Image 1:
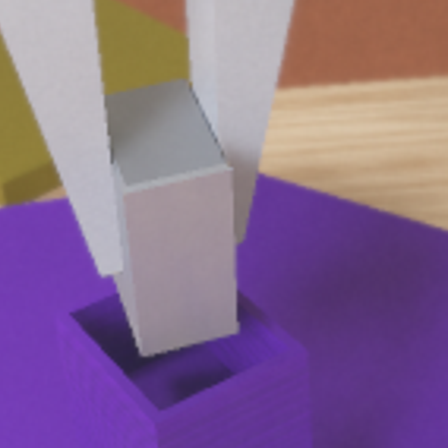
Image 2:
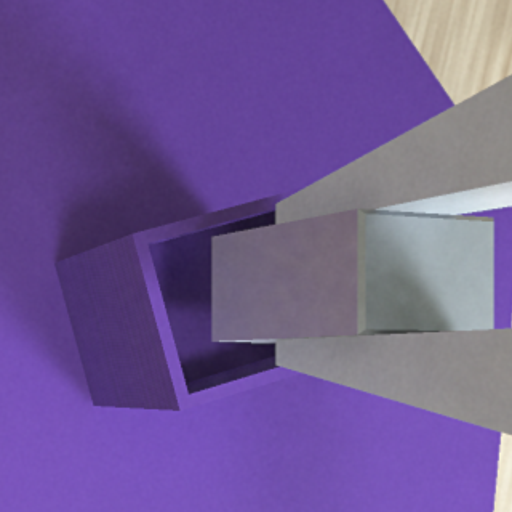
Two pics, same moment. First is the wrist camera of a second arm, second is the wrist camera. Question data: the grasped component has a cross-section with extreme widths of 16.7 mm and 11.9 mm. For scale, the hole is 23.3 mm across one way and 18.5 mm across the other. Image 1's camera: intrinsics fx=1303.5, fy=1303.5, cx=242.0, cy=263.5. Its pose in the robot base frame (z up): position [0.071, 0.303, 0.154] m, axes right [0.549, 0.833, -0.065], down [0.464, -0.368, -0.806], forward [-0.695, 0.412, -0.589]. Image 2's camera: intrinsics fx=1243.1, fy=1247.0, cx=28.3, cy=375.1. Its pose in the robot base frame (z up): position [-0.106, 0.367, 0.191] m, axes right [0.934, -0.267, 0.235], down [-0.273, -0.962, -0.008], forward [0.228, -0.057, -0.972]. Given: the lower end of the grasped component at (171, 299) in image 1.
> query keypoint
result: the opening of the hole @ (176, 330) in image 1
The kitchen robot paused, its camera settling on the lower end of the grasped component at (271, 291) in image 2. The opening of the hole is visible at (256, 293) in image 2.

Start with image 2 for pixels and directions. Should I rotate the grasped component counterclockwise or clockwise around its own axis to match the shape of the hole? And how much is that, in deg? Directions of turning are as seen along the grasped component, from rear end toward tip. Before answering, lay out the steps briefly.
Across its tip, its midline runs from (271, 338) to (271, 244)
Matched to the hole, that would run from (281, 336) to (260, 246)
So it's rolled about 16° clockwise
Answer: Counterclockwise, 16 deg
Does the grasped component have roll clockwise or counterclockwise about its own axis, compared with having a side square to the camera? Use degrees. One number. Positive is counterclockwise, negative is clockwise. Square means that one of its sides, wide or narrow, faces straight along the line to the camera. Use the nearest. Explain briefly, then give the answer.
Across its tip, its midline runs from (271, 338) to (271, 244)
Square to the camera, that would run from (275, 337) to (266, 245)
So it's rolled about 7° clockwise
Answer: -7
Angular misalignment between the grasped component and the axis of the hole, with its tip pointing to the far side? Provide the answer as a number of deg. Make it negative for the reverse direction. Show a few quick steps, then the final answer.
If it were straight, the grasped component would be seen about 25° from end-on
It's seen about 34° from end-on
Its rear end leans 34 - 25 = 9° to the far side, so its tip points to the near side
Answer: -9
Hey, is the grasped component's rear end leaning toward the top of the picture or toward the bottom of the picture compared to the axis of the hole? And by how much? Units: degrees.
Down, 2 deg
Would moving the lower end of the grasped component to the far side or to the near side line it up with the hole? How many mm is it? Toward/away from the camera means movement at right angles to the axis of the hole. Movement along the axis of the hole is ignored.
Far side, 0.3 mm
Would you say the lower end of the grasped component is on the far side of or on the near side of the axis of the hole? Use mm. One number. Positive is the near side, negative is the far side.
+0.3
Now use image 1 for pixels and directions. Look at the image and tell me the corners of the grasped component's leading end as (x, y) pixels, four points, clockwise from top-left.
(113, 267), (195, 247), (232, 333), (145, 355)
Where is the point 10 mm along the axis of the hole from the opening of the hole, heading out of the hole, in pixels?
(168, 266)
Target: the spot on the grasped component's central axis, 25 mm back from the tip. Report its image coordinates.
(157, 144)
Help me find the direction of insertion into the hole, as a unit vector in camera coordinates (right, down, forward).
[0.06, 0.81, 0.59]
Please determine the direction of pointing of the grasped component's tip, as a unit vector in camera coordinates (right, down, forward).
[0.02, 0.70, 0.71]
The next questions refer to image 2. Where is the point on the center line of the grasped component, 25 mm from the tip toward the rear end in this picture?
(416, 275)
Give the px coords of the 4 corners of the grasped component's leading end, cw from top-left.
(213, 242), (326, 247), (326, 338), (213, 337)
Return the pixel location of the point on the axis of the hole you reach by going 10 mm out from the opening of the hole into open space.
(292, 287)
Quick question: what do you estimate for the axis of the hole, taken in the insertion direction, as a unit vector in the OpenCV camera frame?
[-0.23, 0.01, 0.97]
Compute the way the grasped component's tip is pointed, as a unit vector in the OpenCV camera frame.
[-0.39, 0.00, 0.92]
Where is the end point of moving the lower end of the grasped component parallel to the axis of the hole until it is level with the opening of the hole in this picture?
(254, 294)
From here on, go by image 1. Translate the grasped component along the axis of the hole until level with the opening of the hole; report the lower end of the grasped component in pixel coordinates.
(175, 329)
